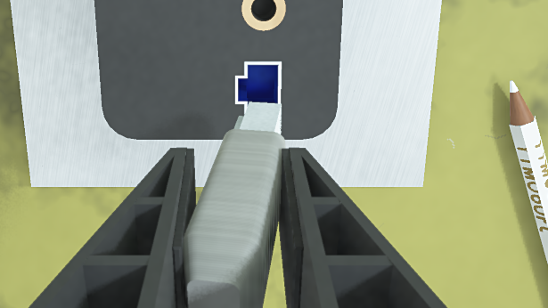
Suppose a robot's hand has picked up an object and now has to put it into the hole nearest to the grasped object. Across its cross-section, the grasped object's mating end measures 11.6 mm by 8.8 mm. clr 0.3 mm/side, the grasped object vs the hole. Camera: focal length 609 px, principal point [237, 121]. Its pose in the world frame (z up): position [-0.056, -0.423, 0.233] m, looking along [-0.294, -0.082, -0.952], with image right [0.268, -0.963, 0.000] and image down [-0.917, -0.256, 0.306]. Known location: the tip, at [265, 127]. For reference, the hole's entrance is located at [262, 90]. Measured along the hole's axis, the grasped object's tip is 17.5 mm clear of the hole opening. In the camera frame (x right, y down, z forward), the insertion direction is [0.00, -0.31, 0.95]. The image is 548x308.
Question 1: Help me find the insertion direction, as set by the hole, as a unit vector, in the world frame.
[0.00, 0.00, -1.00]

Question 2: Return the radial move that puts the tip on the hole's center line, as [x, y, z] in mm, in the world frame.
[3.4, 0.8, 0.0]

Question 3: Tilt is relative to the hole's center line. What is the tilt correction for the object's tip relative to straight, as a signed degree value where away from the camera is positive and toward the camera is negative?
+7.4°

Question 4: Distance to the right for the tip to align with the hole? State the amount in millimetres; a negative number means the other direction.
1

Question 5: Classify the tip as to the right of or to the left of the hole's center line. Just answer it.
Left

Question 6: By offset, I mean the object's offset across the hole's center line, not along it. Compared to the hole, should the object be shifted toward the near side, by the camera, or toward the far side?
Toward the near side, 3 mm.

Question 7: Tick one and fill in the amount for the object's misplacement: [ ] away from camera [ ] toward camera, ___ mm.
Away from camera, 3 mm

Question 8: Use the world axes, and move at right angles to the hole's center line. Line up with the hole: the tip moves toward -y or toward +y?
+y

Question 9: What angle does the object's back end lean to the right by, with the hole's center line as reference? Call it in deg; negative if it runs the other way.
-10.9

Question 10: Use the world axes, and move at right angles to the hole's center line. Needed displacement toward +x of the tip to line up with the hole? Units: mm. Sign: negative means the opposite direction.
3
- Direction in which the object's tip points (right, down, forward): [0.17, -0.44, 0.88]
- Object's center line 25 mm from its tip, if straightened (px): [271, 174]
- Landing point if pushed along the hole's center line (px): [262, 104]
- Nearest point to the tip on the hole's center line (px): [266, 111]
